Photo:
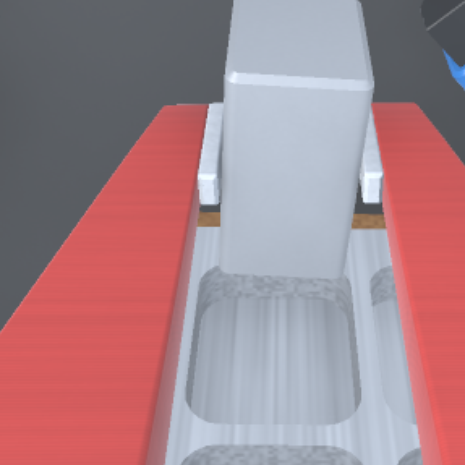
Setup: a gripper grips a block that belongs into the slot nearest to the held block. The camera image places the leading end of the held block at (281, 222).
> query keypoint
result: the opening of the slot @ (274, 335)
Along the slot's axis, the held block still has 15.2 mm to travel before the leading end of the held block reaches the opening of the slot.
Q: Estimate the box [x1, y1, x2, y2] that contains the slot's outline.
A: [181, 262, 364, 425]
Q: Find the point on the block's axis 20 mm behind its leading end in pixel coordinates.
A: (291, 116)
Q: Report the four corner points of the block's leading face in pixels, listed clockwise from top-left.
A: (233, 173), (330, 178), (337, 278), (224, 273)
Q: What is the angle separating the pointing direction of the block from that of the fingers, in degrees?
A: 86.3
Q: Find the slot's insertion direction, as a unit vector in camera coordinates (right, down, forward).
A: [-0.02, 0.84, 0.54]
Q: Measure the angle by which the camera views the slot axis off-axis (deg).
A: 40.8
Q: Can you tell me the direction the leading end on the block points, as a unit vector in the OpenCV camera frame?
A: [-0.07, 0.82, 0.57]
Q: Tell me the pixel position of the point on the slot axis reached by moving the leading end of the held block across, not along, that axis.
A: (275, 262)
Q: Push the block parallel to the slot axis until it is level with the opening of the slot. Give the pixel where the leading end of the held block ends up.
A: (280, 293)
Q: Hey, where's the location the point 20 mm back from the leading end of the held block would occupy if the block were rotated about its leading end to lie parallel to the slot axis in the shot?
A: (284, 112)
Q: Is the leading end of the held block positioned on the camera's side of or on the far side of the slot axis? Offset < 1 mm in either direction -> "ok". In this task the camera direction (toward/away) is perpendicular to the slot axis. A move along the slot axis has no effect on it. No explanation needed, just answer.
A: far side
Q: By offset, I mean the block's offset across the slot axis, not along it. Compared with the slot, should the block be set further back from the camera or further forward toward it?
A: Further forward
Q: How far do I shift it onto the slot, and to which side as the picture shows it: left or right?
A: 0.8 mm to the left
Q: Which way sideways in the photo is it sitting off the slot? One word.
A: right
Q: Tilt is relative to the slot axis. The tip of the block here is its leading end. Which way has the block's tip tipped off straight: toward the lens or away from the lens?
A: Away from the lens, by 2.2°.
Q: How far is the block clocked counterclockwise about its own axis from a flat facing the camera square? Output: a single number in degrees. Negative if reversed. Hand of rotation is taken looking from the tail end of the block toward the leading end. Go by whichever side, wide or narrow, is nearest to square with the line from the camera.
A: 3.3
